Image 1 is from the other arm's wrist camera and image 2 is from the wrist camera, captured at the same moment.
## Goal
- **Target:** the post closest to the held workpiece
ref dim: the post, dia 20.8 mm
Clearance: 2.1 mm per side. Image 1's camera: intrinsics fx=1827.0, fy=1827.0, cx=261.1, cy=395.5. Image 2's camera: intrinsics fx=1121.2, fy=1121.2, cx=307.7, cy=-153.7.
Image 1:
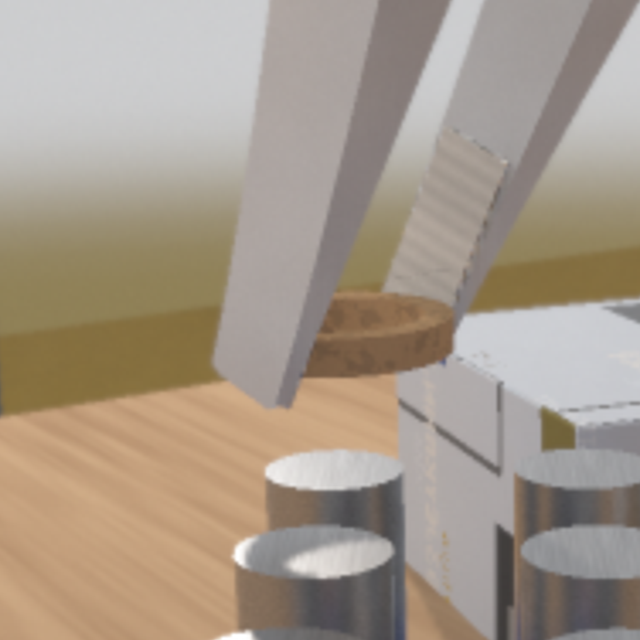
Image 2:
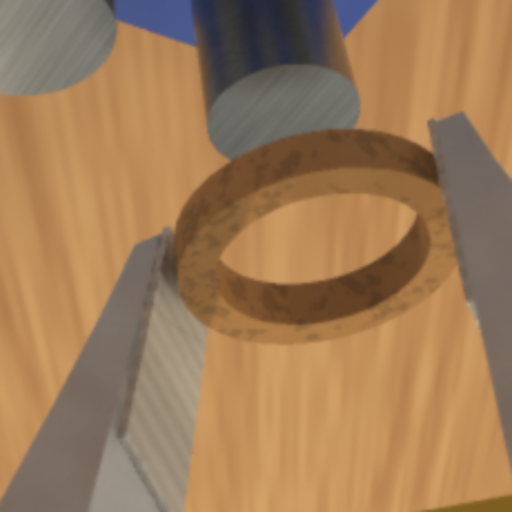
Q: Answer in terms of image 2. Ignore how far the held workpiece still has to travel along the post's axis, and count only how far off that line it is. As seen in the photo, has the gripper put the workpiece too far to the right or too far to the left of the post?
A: It has put it too far to the right.
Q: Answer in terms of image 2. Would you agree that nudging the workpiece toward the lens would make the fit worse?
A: Yes
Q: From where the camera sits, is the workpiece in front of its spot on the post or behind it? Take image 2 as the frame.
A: in front
